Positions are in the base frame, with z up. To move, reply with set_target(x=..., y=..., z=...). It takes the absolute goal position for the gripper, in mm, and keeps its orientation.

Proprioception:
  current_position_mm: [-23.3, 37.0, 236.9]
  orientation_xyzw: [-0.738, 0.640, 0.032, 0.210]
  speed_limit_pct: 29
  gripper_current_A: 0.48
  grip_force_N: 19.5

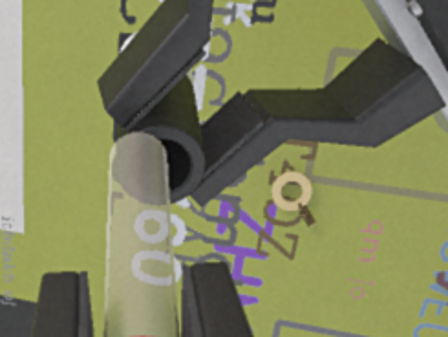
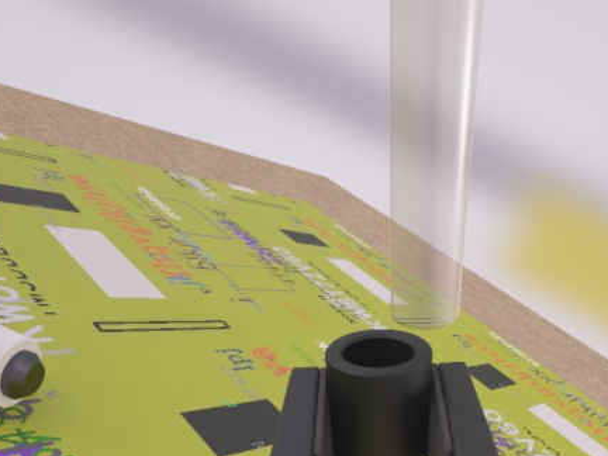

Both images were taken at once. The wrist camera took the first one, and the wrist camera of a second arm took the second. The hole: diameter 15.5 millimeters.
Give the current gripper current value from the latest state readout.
0.48 A
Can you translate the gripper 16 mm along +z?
set_target(x=-23.3, y=37.0, z=252.9)
